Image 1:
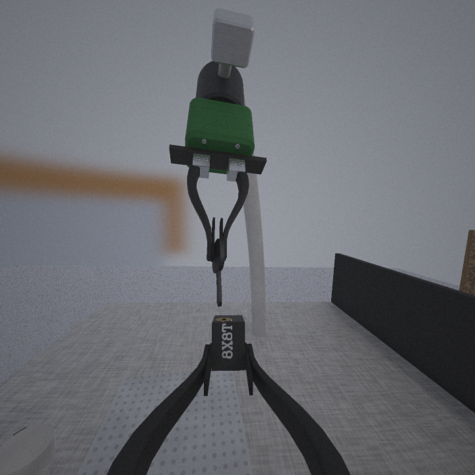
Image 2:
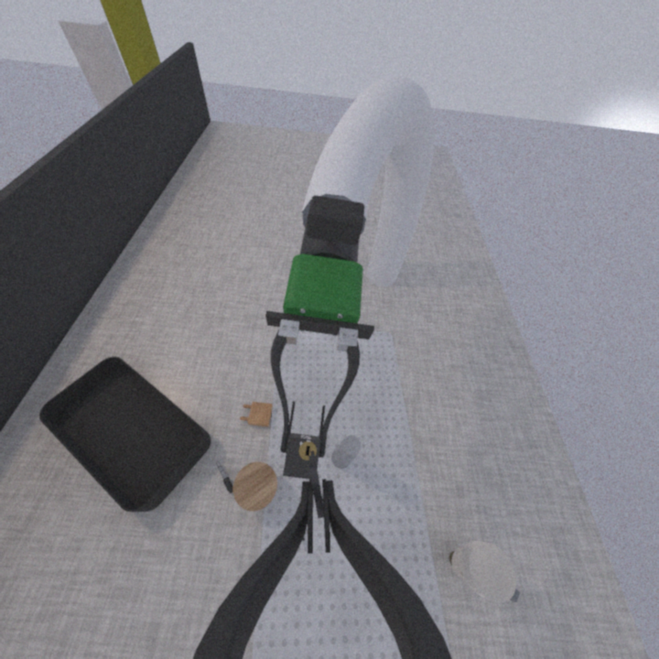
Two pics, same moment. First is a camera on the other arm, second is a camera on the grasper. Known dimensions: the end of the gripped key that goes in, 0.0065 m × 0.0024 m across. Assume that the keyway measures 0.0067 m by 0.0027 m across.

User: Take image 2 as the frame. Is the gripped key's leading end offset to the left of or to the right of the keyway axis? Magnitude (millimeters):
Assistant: right, 3.3 mm

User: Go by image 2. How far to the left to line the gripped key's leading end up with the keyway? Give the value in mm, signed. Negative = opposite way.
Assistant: 3.3

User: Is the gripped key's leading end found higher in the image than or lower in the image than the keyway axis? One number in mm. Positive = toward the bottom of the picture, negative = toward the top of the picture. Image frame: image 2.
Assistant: 0.7

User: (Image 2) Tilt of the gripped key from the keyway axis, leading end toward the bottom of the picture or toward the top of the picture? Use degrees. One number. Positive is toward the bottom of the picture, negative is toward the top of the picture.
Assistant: -13

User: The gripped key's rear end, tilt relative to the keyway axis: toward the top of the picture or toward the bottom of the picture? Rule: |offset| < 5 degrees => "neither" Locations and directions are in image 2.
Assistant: down

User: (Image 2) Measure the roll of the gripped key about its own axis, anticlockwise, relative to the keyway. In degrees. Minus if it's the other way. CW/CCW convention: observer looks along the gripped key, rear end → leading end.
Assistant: 18

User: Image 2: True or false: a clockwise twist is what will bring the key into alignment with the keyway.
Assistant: True

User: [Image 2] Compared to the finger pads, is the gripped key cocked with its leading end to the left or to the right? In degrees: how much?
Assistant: left, 3 degrees
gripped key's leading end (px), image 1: [219, 306]
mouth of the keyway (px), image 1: [224, 319]
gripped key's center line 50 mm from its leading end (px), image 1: [217, 245]
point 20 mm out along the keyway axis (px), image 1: [224, 291]
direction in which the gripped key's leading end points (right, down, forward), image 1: [0.06, 0.91, -0.41]
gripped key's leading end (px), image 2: [312, 453]
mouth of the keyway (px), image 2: [307, 450]
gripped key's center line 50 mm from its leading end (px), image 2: [317, 495]
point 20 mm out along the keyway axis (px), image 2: [308, 455]
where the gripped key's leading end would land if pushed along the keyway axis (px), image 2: [312, 451]
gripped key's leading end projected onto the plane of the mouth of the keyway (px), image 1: [219, 319]
